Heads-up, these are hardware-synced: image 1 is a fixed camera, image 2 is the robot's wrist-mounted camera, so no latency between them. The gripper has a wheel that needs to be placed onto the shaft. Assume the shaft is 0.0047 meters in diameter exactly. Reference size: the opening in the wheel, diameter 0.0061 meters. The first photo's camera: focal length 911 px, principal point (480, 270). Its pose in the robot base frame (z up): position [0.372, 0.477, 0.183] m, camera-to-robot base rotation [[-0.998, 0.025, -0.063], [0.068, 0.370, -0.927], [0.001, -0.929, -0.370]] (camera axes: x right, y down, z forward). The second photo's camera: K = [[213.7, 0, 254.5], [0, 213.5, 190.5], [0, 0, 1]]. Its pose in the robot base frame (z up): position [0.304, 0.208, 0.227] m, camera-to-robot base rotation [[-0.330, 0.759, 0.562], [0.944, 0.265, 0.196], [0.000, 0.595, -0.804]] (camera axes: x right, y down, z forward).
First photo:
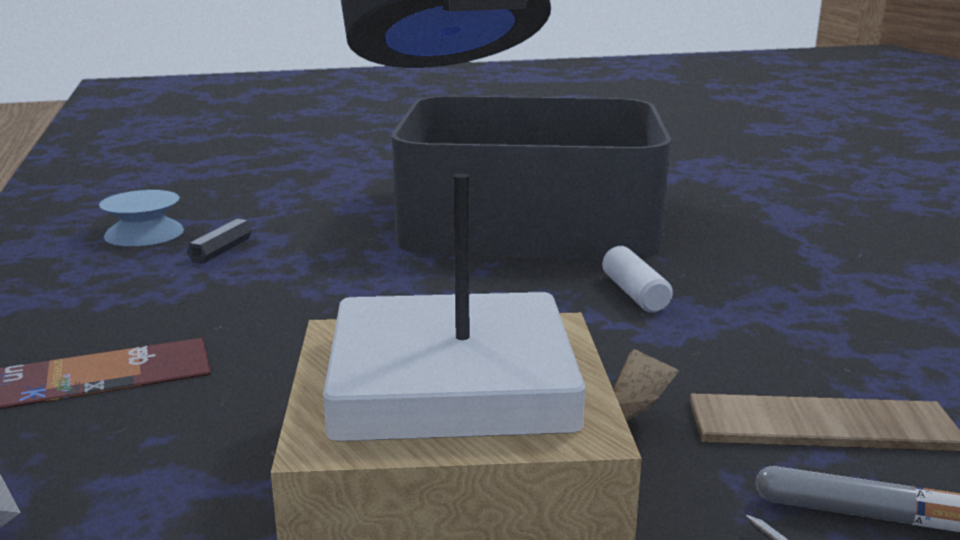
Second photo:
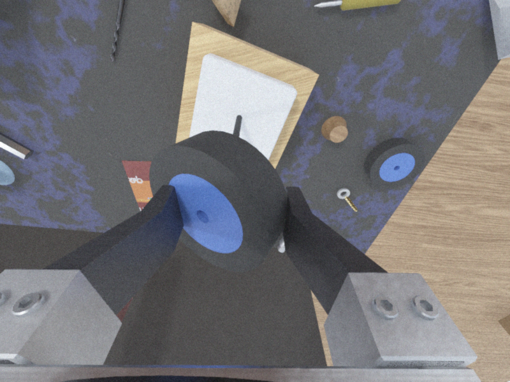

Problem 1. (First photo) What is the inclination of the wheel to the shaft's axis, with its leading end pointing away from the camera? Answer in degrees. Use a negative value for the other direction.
-28

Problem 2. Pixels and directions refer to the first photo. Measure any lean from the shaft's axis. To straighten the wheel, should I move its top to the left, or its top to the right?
Top to the right

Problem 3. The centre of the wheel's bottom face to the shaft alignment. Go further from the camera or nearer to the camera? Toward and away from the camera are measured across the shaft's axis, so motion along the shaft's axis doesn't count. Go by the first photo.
further

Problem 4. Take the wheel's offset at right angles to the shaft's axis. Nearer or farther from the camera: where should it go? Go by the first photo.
farther
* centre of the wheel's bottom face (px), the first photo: (450, 31)
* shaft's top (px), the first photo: (461, 175)
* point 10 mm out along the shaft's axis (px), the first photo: (461, 142)
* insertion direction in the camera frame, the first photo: [0.00, 0.93, 0.37]
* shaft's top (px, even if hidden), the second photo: (234, 146)
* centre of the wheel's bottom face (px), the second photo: (229, 193)
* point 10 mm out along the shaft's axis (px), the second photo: (232, 153)
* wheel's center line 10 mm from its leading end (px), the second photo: (215, 205)
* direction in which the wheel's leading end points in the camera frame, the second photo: [0.49, -0.49, 0.72]
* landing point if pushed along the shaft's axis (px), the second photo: (236, 151)
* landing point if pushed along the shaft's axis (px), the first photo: (451, 177)
